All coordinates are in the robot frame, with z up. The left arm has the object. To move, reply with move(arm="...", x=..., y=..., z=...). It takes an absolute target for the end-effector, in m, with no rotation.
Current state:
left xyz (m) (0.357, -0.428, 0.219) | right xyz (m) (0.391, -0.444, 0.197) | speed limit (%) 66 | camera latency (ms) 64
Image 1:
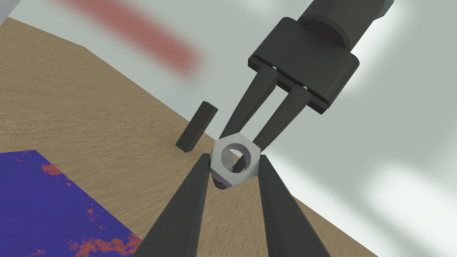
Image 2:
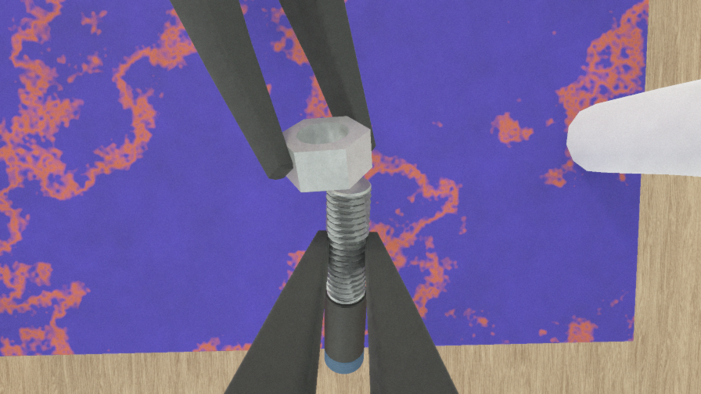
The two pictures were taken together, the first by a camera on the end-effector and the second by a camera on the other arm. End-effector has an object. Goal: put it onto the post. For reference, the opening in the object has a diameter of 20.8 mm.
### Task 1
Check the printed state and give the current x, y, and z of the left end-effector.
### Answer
(0.357, -0.428, 0.219)
